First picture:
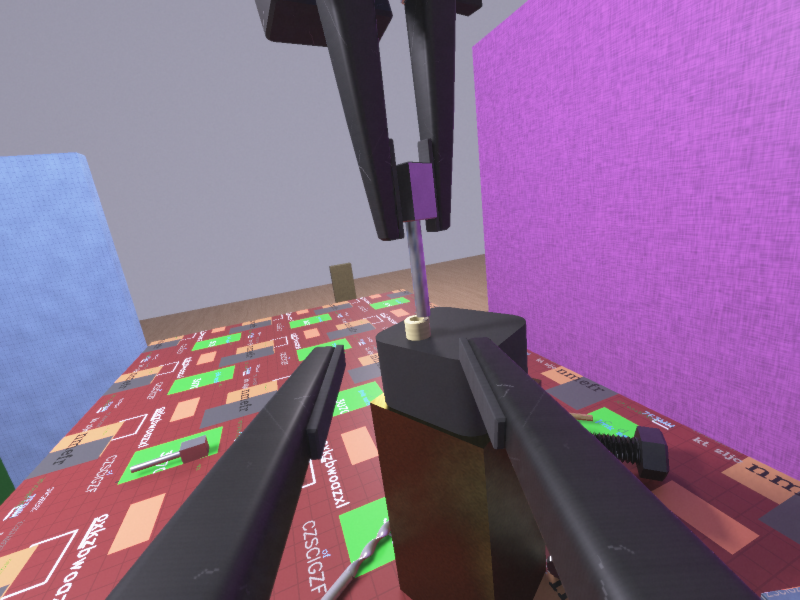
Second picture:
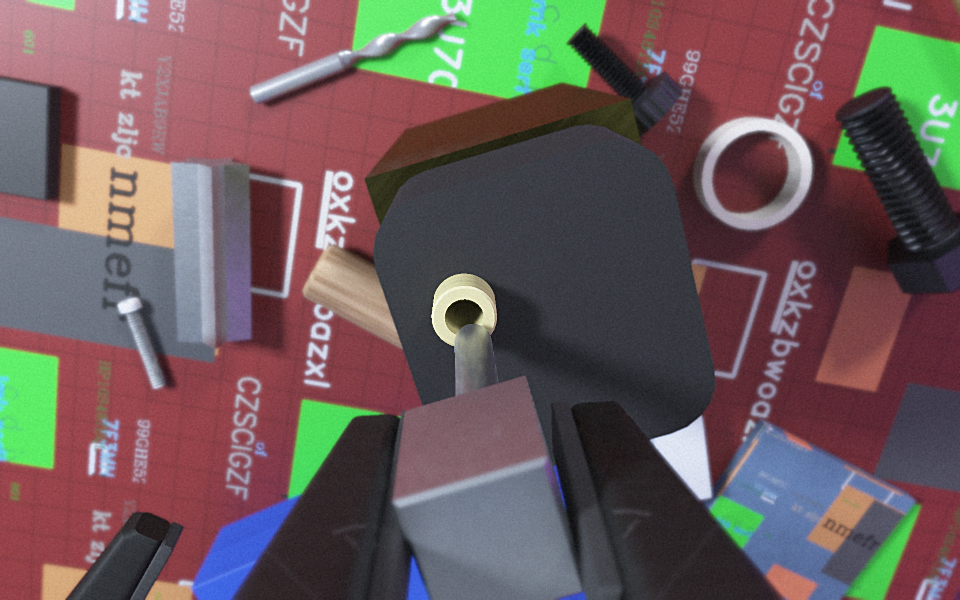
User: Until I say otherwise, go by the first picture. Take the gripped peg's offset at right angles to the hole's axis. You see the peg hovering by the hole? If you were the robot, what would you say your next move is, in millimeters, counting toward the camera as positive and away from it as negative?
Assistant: -2 mm

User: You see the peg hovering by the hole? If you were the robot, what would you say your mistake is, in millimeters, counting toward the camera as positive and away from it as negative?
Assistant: +2 mm

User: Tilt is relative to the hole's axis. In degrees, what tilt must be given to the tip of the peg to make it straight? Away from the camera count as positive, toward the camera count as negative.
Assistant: +2.4°

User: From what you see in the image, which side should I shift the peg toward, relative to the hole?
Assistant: The left

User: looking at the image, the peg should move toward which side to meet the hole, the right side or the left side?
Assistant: the left side
